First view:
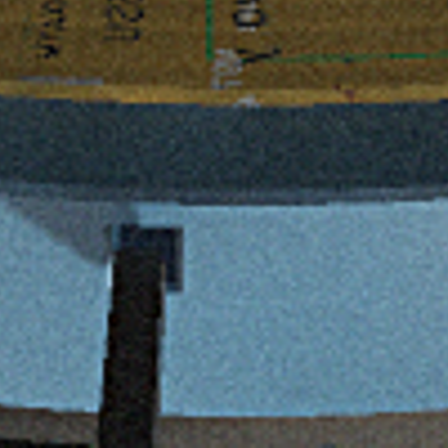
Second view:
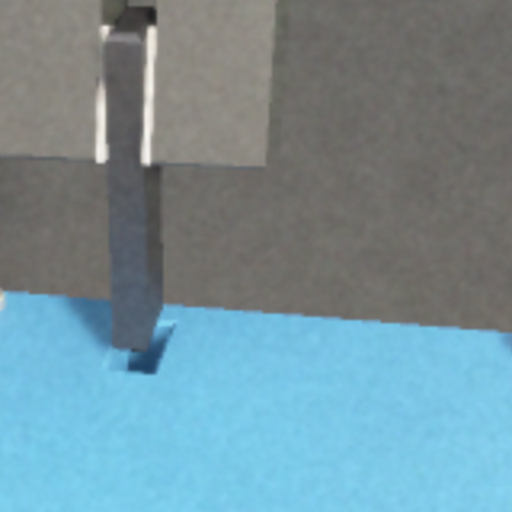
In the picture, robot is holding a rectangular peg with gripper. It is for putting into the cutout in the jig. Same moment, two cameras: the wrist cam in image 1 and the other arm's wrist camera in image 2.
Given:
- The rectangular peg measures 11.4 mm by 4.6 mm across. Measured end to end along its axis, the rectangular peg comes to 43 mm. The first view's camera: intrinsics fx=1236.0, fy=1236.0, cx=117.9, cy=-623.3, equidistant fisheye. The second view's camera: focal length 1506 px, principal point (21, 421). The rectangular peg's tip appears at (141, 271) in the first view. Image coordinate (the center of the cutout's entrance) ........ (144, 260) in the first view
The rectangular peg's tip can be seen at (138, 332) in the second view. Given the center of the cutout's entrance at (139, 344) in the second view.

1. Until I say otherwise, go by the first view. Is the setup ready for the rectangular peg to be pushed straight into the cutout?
Yes. It's lined up and straight, so guide it straight in.
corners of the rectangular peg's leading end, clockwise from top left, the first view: (123, 247), (156, 248), (158, 294), (127, 293)
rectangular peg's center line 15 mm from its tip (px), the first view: (131, 402)
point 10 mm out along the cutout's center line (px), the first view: (138, 345)
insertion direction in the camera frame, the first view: [0.07, -0.33, 0.94]
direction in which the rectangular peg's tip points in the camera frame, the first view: [0.07, -0.32, 0.94]
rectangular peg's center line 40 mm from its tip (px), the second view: (132, 43)
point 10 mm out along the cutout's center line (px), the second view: (137, 279)
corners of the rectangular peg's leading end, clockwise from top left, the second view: (134, 314), (156, 315), (142, 352), (119, 350)
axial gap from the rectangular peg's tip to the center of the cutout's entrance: 1.6 mm
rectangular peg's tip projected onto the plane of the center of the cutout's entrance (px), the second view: (138, 342)
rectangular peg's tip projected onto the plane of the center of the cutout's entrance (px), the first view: (142, 258)
